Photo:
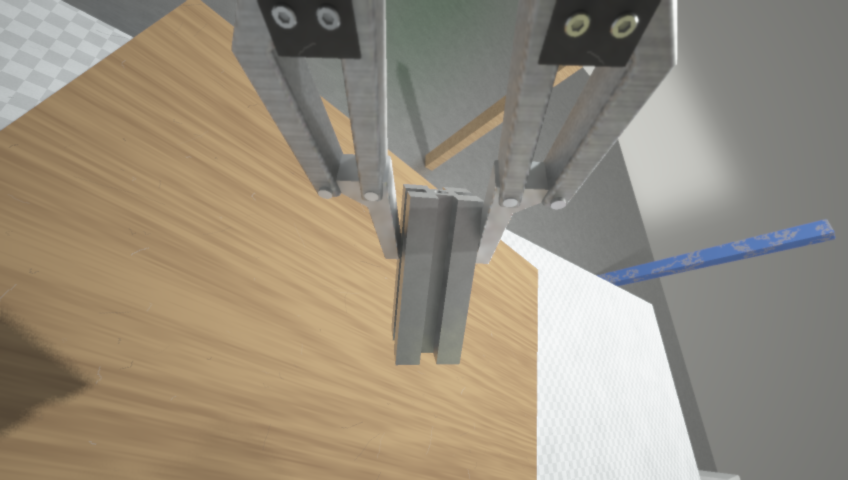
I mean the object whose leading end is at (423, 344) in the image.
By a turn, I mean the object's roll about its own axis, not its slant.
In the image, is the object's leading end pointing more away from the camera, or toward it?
away
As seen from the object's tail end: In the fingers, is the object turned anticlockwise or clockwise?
anticlockwise
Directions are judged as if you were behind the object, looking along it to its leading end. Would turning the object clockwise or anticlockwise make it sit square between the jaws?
clockwise
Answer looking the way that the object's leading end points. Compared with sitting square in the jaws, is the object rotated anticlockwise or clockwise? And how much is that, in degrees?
anticlockwise, 11 deg
